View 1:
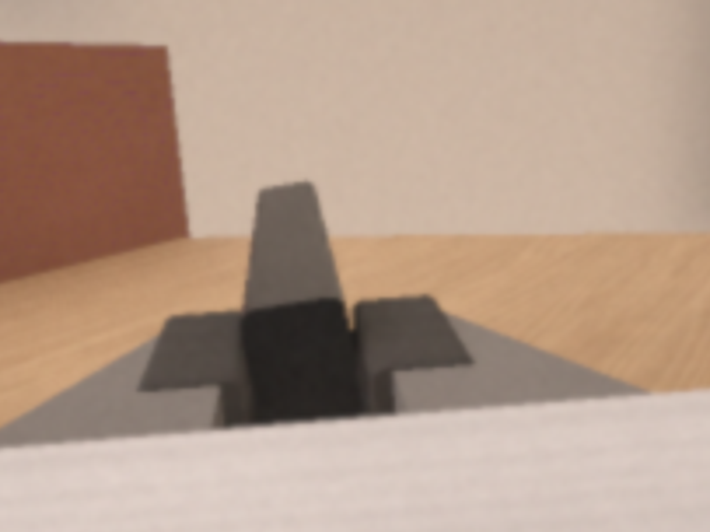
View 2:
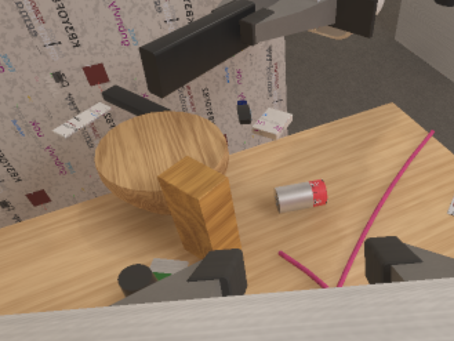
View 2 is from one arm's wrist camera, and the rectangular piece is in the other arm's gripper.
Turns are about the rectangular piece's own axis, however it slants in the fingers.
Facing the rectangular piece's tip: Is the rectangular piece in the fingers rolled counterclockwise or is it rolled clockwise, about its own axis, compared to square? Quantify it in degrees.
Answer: 4.6° clockwise
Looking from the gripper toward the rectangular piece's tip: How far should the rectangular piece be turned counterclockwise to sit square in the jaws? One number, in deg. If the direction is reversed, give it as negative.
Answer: -4.6
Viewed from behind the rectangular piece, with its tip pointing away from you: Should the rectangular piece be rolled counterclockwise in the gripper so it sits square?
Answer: no
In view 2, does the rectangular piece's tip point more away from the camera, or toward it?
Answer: toward
